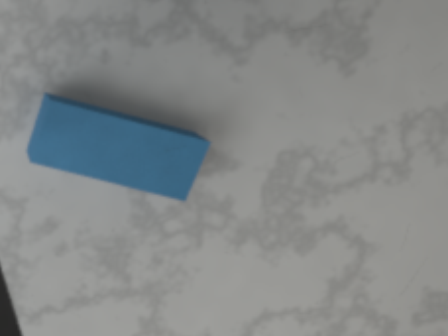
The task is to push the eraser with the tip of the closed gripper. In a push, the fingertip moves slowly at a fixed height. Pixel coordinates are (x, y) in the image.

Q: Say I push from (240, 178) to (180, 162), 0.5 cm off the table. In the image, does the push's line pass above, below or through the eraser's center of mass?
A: Through it

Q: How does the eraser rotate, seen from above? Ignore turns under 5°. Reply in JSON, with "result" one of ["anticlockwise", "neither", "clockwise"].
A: {"result": "neither"}
